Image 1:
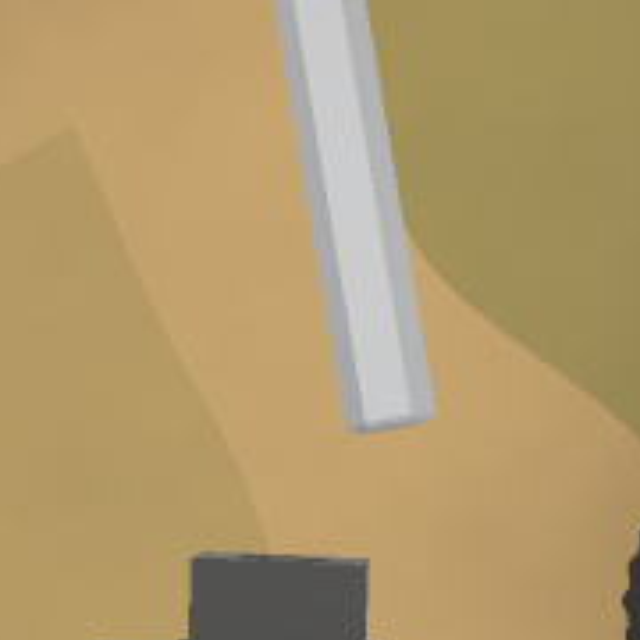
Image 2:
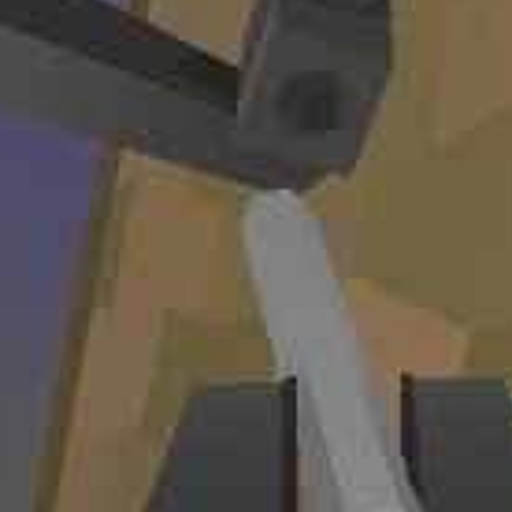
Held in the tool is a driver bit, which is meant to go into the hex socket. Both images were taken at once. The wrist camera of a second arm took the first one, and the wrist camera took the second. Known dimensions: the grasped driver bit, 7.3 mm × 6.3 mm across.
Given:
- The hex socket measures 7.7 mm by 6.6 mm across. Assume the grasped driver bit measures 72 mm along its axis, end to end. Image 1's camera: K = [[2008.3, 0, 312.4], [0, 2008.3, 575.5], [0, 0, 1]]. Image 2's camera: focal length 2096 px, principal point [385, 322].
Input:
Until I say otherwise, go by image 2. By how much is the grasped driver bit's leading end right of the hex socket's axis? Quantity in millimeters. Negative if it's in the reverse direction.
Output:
-3.4
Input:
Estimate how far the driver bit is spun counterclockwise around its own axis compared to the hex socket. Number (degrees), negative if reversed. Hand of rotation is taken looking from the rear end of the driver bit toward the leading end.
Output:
-3
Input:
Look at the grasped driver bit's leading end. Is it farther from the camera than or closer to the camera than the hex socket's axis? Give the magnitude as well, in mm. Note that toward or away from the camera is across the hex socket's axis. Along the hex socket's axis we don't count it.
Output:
7.5 mm farther
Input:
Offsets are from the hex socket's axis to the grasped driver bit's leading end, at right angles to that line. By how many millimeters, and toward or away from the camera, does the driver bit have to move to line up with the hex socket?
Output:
7.5 mm toward the camera.
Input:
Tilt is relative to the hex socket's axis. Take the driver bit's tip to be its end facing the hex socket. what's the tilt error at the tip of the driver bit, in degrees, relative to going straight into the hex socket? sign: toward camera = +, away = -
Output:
-11°
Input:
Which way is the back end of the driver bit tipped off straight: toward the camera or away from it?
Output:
The back end is tipped toward the camera.
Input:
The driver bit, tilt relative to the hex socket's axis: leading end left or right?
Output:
left
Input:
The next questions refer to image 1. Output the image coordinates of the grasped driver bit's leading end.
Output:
[391, 426]
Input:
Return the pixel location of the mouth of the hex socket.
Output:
[283, 558]
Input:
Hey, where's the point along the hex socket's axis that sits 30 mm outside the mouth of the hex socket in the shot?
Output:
[299, 181]
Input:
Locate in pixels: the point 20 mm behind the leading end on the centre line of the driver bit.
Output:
[349, 178]
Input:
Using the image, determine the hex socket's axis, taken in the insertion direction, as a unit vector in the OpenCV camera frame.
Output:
[-0.04, 1.00, 0.05]
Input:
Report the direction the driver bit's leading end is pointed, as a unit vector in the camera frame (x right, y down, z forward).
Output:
[0.17, 0.99, -0.01]
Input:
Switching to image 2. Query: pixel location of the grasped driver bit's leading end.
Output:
[276, 219]
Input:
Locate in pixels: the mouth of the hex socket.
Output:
[313, 104]
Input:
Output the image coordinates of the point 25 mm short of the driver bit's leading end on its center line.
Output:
[305, 309]
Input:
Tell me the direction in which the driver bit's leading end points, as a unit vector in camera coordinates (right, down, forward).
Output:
[-0.15, -0.36, 0.92]
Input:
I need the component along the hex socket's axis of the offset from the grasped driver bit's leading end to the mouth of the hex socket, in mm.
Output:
10.8
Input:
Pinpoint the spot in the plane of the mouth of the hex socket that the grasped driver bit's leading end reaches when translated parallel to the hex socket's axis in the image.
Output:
[278, 168]
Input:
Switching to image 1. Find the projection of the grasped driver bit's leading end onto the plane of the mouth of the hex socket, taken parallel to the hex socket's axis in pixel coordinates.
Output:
[385, 563]
